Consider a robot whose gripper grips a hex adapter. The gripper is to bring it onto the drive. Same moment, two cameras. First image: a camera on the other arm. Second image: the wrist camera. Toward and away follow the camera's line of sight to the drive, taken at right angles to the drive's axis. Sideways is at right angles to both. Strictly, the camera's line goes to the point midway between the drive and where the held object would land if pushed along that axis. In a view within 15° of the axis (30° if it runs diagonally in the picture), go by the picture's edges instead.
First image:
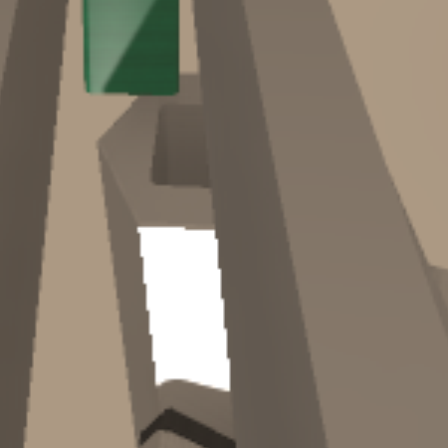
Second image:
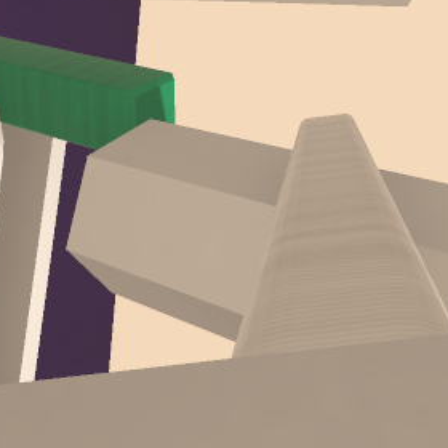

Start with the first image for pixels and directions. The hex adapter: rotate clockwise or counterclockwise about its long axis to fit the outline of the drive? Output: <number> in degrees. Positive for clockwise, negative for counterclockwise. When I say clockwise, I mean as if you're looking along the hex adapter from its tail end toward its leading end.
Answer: 5.6
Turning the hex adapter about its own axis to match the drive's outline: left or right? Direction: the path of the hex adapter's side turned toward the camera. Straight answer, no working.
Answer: Right
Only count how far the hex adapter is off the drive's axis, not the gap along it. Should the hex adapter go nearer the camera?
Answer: No
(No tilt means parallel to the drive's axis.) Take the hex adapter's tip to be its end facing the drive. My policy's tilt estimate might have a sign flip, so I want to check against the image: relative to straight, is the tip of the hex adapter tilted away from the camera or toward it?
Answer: The tip is tilted toward the camera.
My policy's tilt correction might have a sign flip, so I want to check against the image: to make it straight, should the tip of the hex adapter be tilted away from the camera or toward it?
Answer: The tip should be tilted away from the camera.
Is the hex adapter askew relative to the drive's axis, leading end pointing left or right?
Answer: Left
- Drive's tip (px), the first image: (133, 67)
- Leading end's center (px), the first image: (205, 144)
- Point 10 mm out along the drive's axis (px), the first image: (133, 141)
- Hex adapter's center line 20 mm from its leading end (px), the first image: (216, 283)
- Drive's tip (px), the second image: (156, 116)
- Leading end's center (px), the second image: (129, 203)
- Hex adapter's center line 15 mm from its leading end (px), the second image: (220, 231)
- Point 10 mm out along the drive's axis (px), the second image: (217, 131)
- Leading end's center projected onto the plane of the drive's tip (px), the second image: (121, 200)
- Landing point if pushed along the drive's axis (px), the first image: (205, 133)
